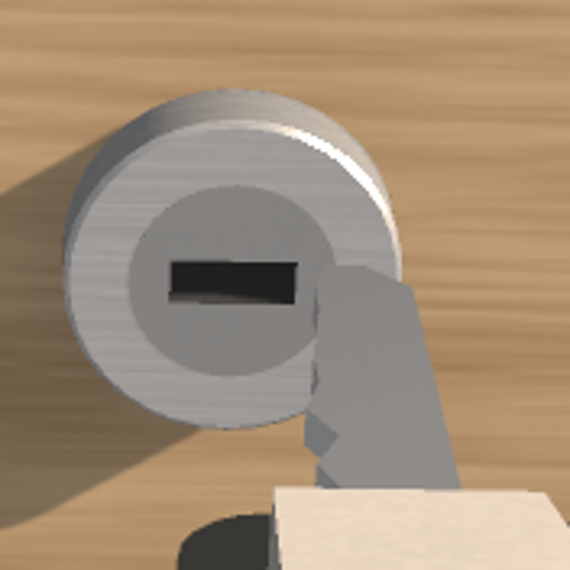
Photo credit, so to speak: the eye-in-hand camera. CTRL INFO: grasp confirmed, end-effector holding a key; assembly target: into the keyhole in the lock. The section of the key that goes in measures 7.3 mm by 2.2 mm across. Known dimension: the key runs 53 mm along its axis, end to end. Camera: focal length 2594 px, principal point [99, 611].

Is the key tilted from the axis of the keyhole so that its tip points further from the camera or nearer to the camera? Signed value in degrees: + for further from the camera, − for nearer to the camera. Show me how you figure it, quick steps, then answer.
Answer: If it were straight, the key would be seen about 25° from end-on
It's seen about 25° from end-on
Its back end leans 25 - 25 = 0°
Answer: 0

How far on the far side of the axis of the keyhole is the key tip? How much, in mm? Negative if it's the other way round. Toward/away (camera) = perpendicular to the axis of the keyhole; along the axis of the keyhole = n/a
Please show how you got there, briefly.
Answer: Tip at [344, 282], keyhole at [232, 282]
Gap along the axis ≈ 10.0 mm
Pushed straight in, it lands at [331, 214]
Its miss has a component of 52.2 px nearer to the camera
Scale that way ≈ 14.54 px/mm
Offset = 52.2 / 14.54 = 3.6 mm
Answer: -3.6

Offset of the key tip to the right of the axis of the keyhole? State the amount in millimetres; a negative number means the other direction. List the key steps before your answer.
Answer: Tip at [344, 282], keyhole at [232, 282]
Gap along the axis ≈ 10.0 mm
Pushed straight in, it lands at [331, 214]
Its miss has a component of 107.6 px to the right
Scale that way ≈ 15.92 px/mm
Offset = 107.6 / 15.92 = 6.8 mm
Answer: 6.8

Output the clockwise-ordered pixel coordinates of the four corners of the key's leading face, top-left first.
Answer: [327, 265], [364, 265], [361, 299], [324, 299]

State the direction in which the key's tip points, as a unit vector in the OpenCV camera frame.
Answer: [0.00, -0.52, 0.85]

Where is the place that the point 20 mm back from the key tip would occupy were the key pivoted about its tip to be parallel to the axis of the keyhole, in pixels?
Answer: [374, 443]
